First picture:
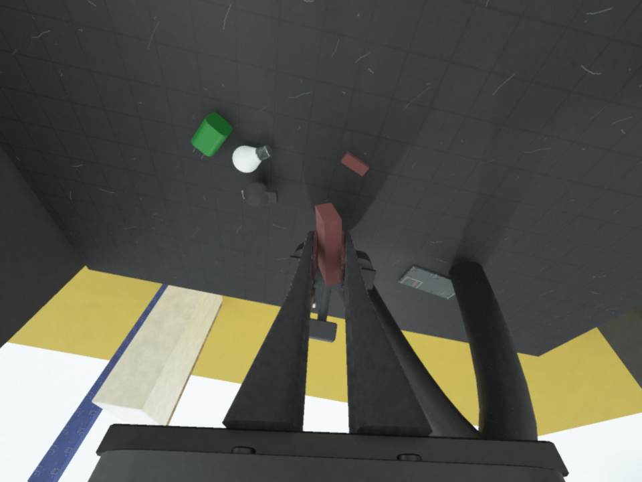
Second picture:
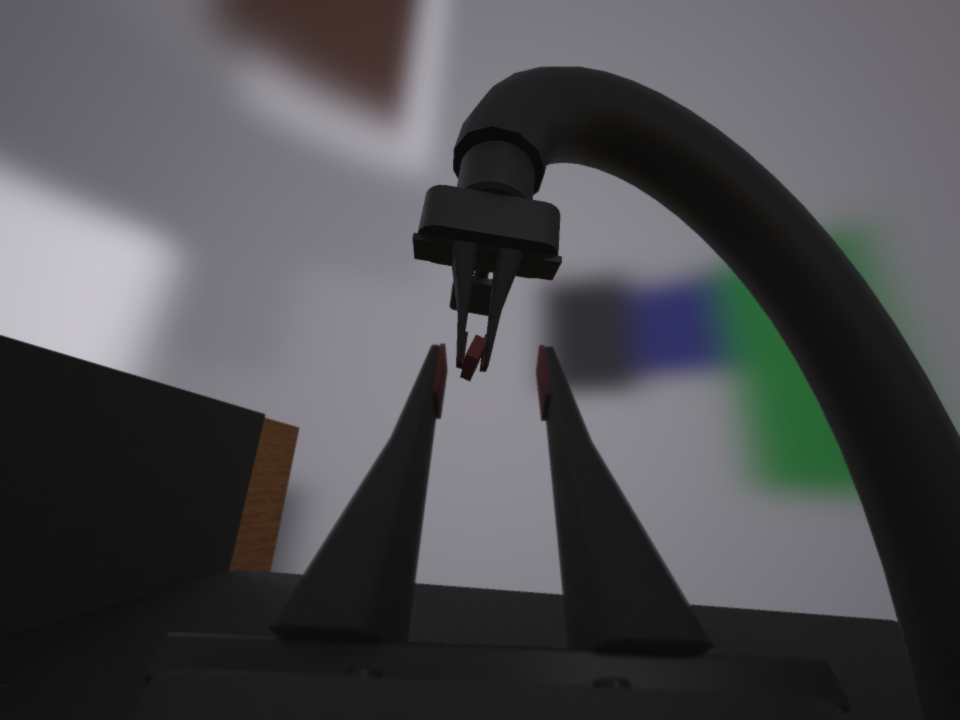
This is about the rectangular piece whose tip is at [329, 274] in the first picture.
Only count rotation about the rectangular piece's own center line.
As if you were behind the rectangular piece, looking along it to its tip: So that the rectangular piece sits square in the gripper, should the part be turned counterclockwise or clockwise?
Clockwise
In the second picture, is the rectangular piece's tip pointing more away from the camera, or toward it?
Toward
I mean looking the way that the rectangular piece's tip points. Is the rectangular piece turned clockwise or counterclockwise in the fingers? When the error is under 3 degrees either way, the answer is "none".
Counterclockwise
